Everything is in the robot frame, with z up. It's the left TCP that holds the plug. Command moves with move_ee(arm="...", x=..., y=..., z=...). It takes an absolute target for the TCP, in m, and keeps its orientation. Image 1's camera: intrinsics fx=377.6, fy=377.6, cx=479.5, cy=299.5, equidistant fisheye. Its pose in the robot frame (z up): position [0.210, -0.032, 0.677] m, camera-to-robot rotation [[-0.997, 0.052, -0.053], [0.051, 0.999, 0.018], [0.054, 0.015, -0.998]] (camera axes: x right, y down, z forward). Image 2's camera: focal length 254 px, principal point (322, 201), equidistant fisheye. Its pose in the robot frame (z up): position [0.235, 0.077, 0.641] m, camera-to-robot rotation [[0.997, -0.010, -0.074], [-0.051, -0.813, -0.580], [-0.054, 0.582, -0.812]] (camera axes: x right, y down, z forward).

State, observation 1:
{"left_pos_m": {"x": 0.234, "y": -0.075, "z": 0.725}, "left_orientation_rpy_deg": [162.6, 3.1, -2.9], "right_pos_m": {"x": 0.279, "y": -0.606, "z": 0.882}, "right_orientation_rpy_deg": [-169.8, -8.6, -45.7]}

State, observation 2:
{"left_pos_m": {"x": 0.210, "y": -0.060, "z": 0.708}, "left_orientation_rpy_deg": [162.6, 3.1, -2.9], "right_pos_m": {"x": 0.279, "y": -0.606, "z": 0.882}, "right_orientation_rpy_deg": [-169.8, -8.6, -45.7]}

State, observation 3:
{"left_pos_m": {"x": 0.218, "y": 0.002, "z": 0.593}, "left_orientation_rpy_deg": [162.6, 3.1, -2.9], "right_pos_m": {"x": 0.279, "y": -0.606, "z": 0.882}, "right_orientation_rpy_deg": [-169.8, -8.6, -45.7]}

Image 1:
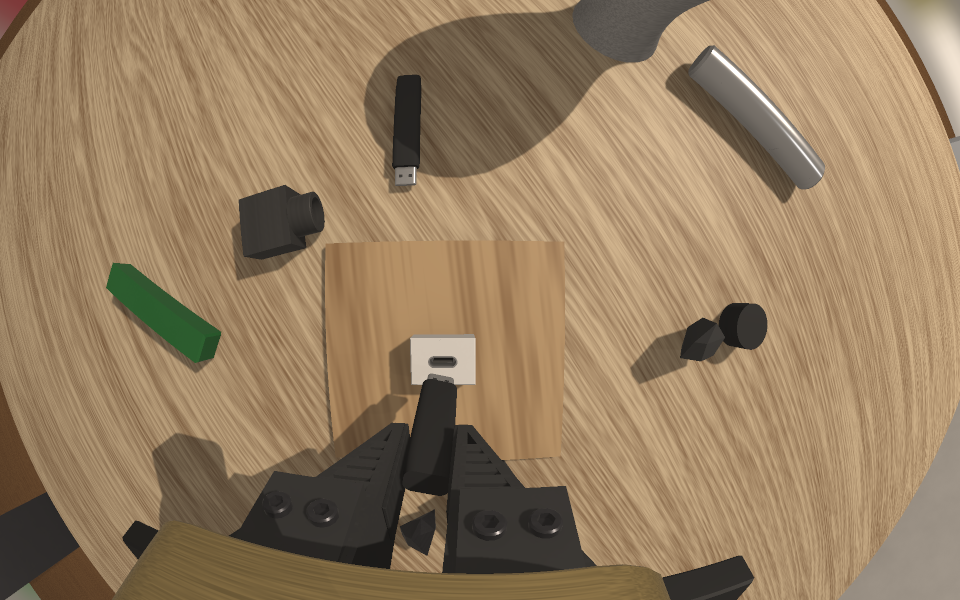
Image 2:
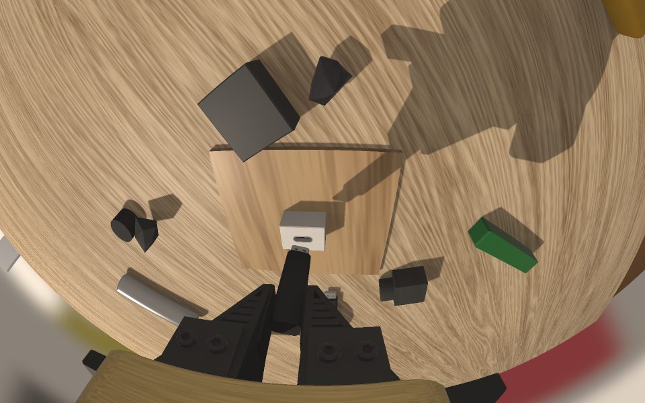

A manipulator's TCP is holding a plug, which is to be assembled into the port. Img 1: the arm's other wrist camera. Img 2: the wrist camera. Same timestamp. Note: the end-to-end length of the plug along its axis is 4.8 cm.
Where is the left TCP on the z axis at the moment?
0.593 m
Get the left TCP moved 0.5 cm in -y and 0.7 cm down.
move_ee(arm="left", x=0.218, y=-0.003, z=0.586)
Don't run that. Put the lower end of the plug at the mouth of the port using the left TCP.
move_ee(arm="left", x=0.218, y=-0.001, z=0.583)
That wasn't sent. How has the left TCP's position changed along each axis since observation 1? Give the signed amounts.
{"x": -0.016, "y": 0.077, "z": -0.132}
